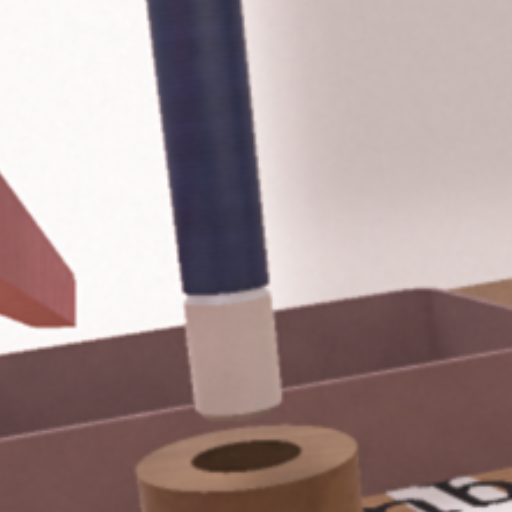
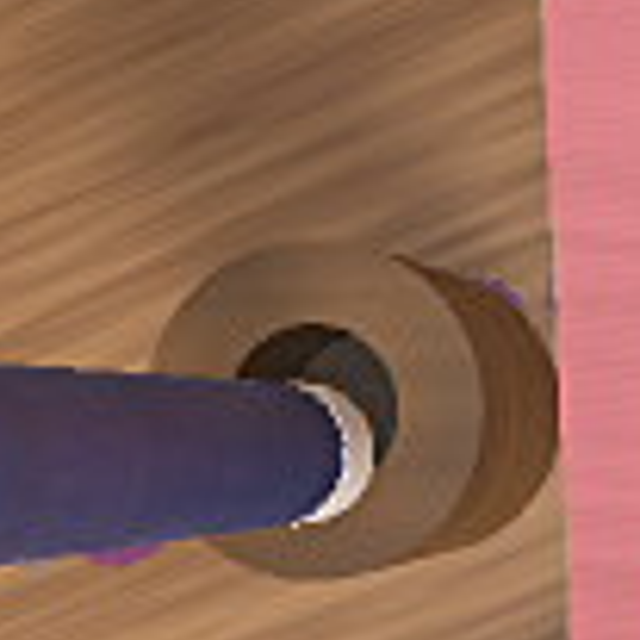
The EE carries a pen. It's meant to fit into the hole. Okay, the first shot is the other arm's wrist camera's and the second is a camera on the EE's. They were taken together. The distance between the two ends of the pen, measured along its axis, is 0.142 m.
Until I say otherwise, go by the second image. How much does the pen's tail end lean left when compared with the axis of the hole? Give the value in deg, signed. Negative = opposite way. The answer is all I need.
0.4

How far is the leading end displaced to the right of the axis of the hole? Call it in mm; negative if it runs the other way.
0

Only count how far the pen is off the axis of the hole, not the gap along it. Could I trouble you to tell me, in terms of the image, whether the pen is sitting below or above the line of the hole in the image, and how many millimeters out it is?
Below, 3 mm
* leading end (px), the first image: (239, 412)
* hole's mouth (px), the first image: (246, 455)
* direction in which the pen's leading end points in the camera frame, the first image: [0.10, 0.93, 0.34]
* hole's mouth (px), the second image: (312, 410)
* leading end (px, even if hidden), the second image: (308, 452)
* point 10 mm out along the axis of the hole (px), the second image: (289, 409)
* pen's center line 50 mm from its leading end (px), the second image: (164, 458)
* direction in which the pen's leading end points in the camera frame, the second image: [0.14, -0.03, 0.99]
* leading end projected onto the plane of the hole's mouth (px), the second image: (317, 452)
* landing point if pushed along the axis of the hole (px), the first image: (244, 448)

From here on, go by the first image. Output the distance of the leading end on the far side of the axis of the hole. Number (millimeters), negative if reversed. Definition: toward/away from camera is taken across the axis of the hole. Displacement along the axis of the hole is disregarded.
3

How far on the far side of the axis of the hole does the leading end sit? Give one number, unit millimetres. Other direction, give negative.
3
